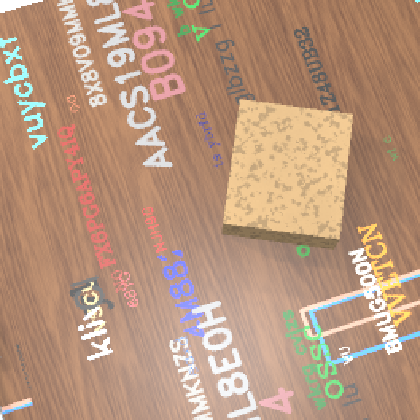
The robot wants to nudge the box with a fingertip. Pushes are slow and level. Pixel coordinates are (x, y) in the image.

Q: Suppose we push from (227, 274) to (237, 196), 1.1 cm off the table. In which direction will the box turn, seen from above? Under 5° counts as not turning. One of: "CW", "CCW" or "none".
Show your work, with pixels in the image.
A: In the image, it goes mostly up.
The center of mass is at (286, 174).
The push's line passes left of the center of mass.
Pushing up, left of the center of mass, turns it clockwise.
Answer: CW
